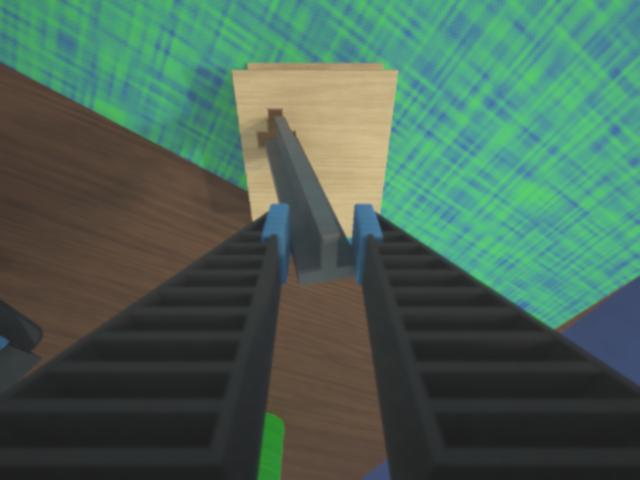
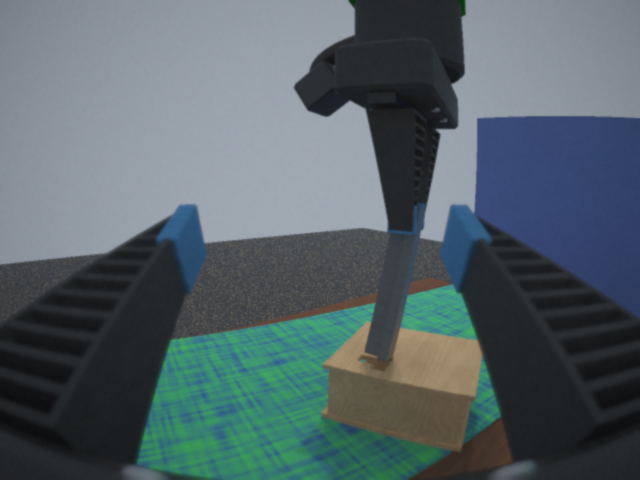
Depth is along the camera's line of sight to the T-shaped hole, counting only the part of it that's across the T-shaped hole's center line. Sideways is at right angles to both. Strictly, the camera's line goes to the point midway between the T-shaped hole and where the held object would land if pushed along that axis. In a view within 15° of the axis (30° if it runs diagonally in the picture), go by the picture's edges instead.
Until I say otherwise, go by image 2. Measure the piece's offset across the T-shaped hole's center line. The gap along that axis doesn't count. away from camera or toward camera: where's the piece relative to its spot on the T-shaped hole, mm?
away from camera, 2.4 mm

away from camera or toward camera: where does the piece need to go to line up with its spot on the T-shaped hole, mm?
toward camera, 2.4 mm

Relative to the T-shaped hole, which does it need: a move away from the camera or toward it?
toward

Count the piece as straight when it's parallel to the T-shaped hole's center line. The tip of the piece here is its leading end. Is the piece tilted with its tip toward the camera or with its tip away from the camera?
It's tilted 11° with its tip toward the camera.

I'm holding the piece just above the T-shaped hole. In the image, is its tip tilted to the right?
No

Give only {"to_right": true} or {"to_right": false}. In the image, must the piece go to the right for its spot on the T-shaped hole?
{"to_right": false}

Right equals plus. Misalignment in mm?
1.9 mm
